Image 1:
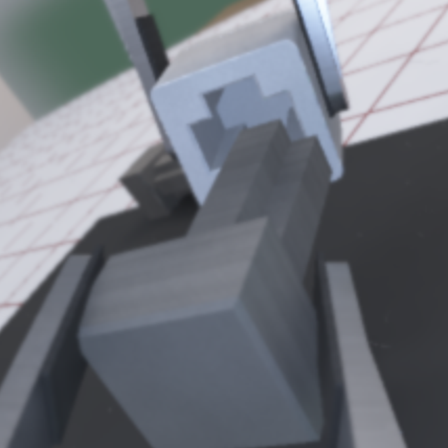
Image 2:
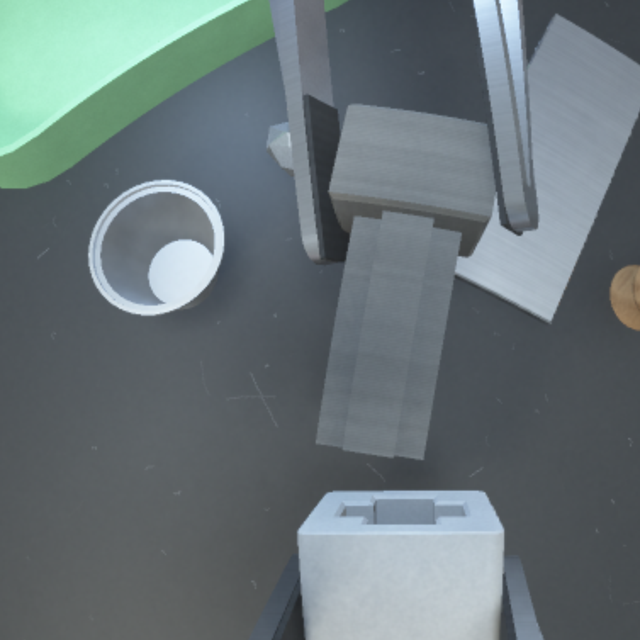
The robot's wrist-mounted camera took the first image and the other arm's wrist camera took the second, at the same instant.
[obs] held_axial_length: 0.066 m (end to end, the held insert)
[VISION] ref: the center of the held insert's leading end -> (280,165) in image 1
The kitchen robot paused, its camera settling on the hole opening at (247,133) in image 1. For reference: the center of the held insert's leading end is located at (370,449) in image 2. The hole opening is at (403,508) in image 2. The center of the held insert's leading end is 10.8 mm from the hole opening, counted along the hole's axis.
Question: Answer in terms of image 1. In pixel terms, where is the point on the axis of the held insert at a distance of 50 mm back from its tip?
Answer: (219,319)
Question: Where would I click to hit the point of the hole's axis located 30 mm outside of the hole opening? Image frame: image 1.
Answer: (231,190)
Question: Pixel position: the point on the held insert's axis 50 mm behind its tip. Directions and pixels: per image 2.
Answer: (411,211)
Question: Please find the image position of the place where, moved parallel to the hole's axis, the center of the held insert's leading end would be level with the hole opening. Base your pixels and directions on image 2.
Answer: (371,502)
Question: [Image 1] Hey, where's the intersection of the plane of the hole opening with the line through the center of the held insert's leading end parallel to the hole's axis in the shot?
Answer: (282,146)
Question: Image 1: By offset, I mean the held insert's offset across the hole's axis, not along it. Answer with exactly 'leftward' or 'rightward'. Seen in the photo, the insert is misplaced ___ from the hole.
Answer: rightward
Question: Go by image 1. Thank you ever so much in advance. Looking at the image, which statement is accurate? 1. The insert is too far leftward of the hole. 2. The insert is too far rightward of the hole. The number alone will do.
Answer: 2
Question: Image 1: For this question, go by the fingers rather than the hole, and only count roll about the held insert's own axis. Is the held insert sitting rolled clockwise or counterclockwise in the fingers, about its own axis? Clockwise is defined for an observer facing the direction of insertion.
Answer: counterclockwise
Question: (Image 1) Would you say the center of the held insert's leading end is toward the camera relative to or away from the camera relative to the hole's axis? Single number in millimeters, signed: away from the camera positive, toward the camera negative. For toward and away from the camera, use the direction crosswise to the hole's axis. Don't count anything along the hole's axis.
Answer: 1
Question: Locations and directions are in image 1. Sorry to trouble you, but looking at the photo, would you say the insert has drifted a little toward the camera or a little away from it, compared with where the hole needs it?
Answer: away
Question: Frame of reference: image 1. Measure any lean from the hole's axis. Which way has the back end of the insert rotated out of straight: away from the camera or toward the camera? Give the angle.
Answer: Away from the camera, 8°
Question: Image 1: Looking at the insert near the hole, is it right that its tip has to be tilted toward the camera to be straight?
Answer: No
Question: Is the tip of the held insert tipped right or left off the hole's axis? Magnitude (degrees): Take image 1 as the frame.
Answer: right, 6°
